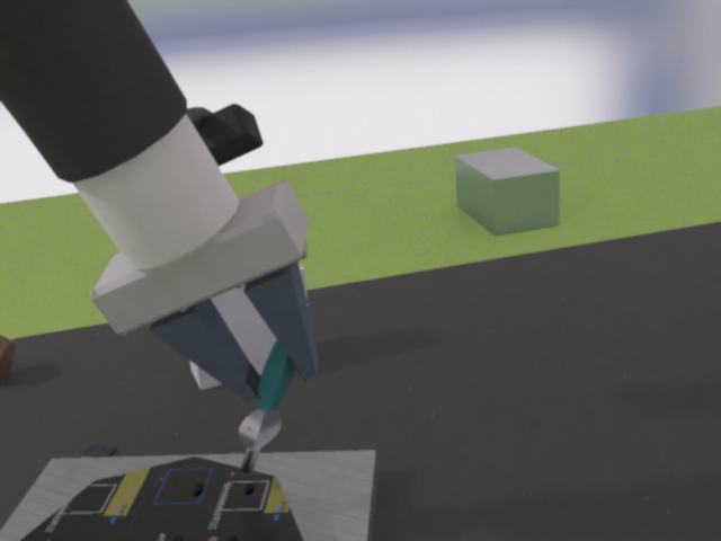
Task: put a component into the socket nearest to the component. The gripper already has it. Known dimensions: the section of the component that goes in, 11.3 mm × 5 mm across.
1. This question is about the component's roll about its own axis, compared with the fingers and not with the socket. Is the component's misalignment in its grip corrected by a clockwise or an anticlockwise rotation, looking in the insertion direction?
Anticlockwise
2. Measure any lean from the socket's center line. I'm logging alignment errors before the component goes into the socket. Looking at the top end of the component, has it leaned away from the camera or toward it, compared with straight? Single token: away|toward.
away
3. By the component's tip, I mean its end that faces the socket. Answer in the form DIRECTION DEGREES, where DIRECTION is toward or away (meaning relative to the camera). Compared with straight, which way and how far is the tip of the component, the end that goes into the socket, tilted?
toward 3
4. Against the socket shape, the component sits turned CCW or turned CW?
CW
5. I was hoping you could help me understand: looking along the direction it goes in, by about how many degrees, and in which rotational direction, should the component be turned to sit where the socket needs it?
24° counterclockwise
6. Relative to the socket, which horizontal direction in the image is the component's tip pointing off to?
Left
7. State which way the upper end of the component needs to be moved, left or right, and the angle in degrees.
Left, 24 degrees
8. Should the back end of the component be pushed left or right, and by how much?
Left, 24°
